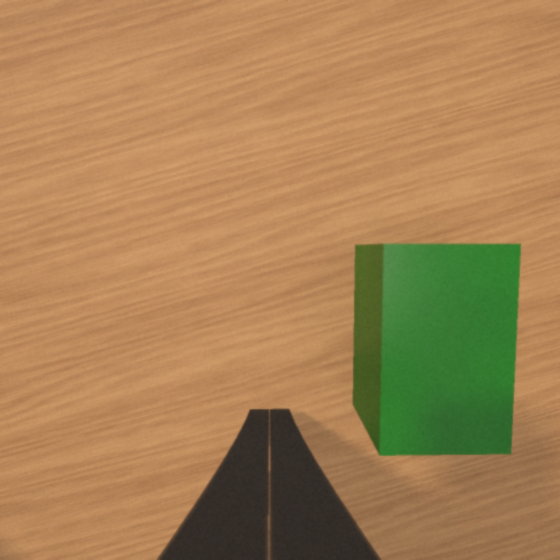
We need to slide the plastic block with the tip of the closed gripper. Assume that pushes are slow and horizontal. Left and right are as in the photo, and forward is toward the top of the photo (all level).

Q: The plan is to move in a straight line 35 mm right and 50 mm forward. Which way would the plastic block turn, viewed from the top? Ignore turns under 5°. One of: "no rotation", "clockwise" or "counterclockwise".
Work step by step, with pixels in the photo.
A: The push goes from [269, 415] to [370, 275].
In the photo, it goes mostly up.
The center of mass is at [423, 336]. Projected to the push's height, it's at [413, 331].
The push's line passes left of the center of mass.
Pushing up, left of the center of mass, turns it clockwise.
Answer: clockwise
